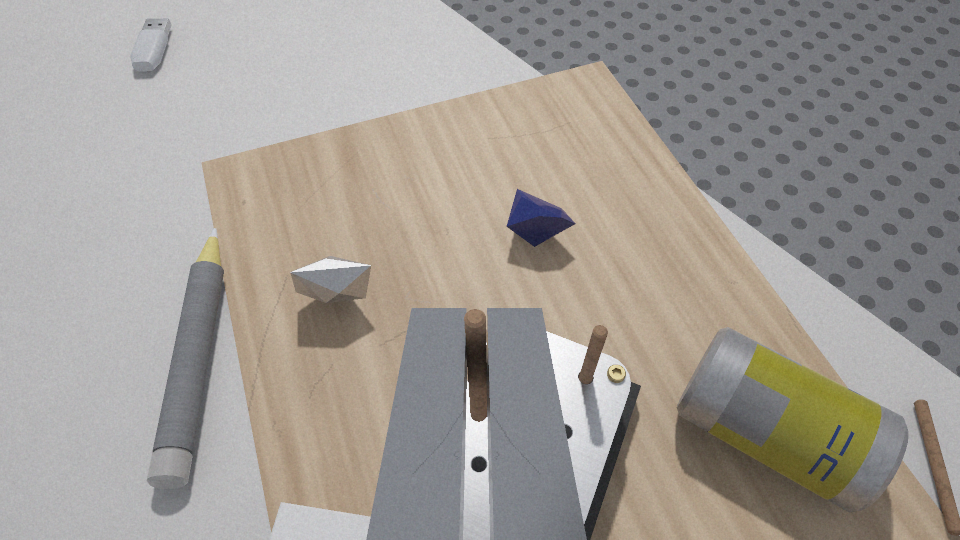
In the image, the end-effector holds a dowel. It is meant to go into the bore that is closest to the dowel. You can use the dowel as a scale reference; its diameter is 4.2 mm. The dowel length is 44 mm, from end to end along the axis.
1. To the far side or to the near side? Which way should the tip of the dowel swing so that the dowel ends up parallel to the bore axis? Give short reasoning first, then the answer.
If it were straight, the dowel would be seen about 22° from end-on
It's seen about 24° from end-on
Its tail end leans 24 - 22 = 2° to the far side, so its tip points to the near side
Answer: far side
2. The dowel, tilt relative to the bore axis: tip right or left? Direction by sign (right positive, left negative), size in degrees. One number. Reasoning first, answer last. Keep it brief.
Tip at [478, 414]
30 mm back along its center line: [476, 354]
If it were straight, that would be at [479, 358]
The difference has a component of 3.0 px left
At about 4.87 px/mm, that's 3.0 / 4.87 = 0.6 mm
Its tail end leans asin(0.6 / 30) = 1° that way, so its tip points right
Answer: 1
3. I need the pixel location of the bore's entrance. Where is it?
[478, 463]
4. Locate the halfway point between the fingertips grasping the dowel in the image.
[476, 343]
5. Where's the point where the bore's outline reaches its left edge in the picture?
[471, 463]
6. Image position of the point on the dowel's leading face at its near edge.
[478, 420]
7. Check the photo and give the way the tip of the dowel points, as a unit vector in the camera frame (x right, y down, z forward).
[0.02, 0.60, 0.80]
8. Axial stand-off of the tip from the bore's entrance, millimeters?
37.4 mm
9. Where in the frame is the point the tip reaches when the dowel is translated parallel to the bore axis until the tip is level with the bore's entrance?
[478, 464]
